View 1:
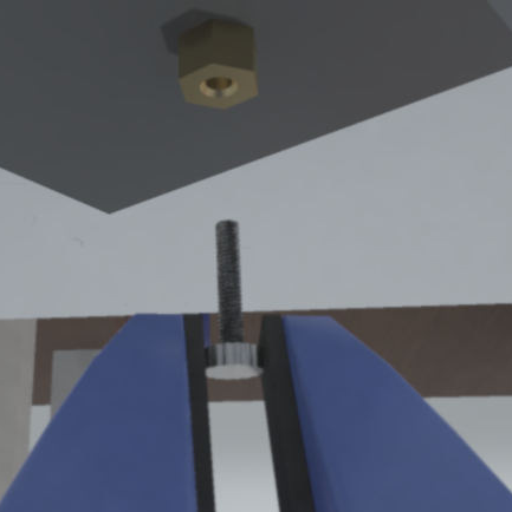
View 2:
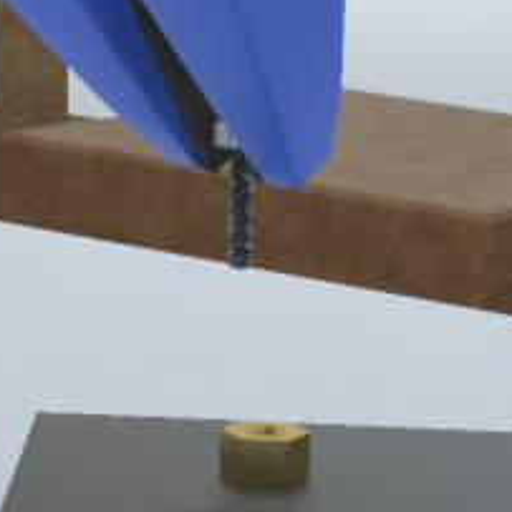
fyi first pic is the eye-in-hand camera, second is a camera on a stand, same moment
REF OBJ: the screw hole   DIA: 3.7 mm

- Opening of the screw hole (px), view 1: [218, 87]
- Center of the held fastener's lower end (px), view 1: [227, 224]
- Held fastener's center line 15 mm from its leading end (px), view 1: [231, 343]
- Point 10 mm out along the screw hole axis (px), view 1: [219, 153]
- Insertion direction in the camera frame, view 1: [0.00, -0.95, 0.32]
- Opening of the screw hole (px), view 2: [265, 430]
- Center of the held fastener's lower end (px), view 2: [240, 267]
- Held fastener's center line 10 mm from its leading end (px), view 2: [241, 190]
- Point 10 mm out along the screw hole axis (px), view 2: [268, 356]
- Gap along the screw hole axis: 22.5 mm
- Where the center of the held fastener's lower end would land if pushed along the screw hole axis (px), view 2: [234, 436]
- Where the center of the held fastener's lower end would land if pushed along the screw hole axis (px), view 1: [224, 64]

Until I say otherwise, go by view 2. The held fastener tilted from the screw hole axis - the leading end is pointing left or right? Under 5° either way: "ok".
ok

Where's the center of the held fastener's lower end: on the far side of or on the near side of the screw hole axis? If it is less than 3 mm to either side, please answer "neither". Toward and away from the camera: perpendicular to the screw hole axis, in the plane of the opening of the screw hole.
Near side

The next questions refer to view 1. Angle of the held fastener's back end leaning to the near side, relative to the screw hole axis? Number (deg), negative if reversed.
0
